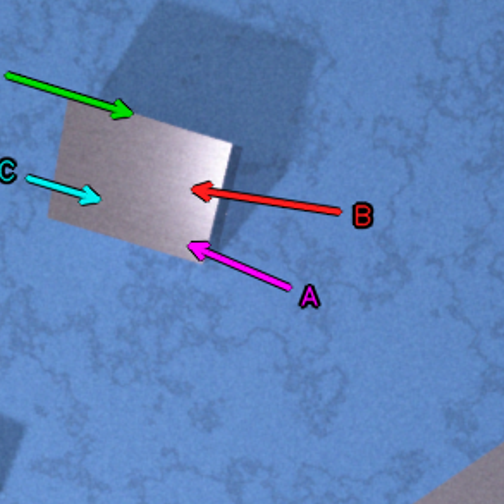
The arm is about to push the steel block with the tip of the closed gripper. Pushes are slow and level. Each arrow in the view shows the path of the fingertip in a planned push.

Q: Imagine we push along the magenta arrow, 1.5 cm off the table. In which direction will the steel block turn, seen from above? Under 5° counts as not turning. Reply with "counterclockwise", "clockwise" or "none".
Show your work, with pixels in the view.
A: The push goes from [288, 287] to [191, 245].
In the view, it goes mostly left.
The center of mass is at [147, 181].
The push's line passes below the center of mass.
Pushing left, below the center of mass, turns it clockwise.
Answer: clockwise
